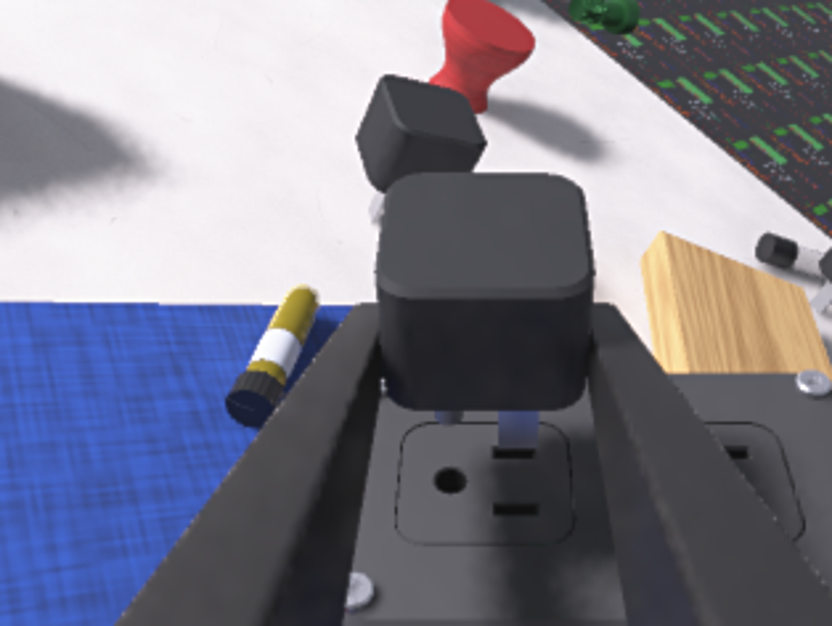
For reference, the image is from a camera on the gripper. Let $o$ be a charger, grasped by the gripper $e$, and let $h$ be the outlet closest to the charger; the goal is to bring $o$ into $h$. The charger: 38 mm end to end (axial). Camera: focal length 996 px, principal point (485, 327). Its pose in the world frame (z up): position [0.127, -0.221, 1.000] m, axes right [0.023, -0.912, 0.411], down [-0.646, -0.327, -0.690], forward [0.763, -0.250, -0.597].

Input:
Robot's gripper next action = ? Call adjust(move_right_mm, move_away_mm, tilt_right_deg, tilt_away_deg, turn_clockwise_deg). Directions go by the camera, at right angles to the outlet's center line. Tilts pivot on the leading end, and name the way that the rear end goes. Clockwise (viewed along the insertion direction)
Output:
adjust(0.0, -0.3, 0, 0, 0)

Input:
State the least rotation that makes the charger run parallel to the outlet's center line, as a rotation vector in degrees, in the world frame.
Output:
[0, 0, 0]

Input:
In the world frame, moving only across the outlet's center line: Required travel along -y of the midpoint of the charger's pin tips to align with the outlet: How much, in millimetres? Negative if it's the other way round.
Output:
0

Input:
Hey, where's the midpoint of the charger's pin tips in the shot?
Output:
(485, 417)

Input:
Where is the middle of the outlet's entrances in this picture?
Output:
(485, 480)

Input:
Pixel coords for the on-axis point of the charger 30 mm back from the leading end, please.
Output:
(485, 271)

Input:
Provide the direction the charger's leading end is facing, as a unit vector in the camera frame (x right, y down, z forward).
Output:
[0.00, 0.76, 0.65]

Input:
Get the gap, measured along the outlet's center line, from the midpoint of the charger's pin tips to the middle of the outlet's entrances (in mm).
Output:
15 mm

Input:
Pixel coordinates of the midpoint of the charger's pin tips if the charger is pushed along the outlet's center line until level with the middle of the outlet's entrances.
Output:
(485, 478)

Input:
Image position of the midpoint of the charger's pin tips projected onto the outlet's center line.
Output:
(485, 418)

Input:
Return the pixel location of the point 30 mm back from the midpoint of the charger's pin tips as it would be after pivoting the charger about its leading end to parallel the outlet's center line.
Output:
(485, 271)
